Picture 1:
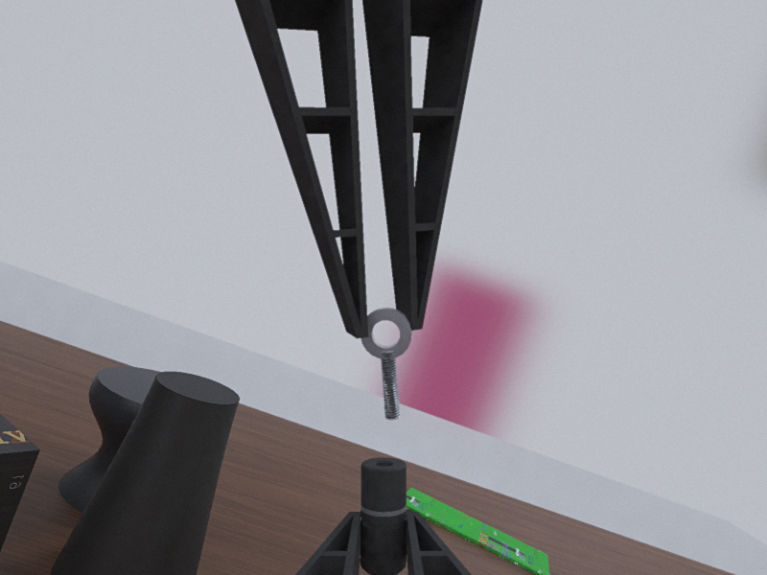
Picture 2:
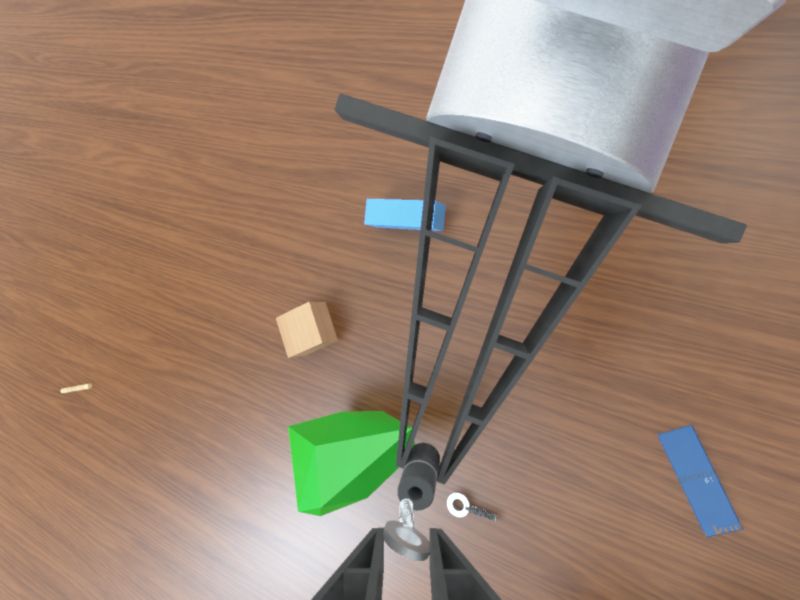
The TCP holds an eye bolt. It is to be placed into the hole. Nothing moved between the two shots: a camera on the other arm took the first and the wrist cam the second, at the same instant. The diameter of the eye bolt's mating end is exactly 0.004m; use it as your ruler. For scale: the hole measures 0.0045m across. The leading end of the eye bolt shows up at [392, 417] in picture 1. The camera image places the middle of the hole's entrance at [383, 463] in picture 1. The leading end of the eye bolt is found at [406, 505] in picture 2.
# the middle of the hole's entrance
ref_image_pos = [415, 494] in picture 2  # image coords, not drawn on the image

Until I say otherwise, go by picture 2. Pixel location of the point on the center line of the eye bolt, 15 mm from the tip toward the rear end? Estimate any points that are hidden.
[406, 528]
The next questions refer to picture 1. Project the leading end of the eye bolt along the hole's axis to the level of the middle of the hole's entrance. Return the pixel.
[392, 466]
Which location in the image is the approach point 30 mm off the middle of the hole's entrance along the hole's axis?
[384, 345]
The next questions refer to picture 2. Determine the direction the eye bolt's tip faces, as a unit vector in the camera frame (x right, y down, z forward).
[0.01, -0.01, 1.00]
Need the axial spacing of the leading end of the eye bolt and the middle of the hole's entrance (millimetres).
12 mm
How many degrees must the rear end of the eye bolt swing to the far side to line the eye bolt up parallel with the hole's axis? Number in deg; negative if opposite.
10
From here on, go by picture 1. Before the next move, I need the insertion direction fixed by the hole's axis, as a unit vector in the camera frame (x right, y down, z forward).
[-0.01, 1.00, -0.06]
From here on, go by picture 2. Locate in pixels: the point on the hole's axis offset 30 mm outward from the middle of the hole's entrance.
[401, 554]
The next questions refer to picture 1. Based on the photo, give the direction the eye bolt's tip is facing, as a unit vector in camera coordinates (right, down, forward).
[0.07, 0.99, 0.12]
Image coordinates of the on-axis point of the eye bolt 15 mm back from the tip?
[388, 359]
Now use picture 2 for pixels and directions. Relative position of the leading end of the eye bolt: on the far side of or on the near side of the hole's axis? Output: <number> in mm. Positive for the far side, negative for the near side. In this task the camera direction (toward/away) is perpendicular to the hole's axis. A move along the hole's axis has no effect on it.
-3
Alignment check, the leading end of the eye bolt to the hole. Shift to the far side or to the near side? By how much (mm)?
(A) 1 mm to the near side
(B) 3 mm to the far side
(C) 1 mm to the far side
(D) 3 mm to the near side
B
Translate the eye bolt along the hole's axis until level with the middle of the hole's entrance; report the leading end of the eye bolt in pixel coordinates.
[411, 484]
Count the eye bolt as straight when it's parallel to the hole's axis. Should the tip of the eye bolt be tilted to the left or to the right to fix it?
The tip should be tilted to the right.
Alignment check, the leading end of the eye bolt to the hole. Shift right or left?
Right
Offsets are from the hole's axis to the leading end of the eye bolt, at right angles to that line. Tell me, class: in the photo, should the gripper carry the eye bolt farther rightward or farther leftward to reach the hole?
It should carry it farther rightward.
